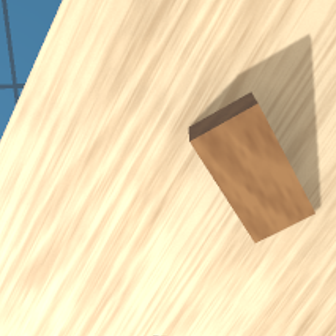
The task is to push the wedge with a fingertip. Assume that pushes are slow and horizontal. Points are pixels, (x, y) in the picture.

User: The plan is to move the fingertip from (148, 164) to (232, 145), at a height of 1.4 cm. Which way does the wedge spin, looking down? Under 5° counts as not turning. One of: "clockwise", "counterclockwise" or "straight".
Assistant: clockwise

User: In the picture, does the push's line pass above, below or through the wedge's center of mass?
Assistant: Above it

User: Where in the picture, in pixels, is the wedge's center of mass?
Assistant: (246, 160)

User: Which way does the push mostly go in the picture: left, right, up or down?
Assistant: right
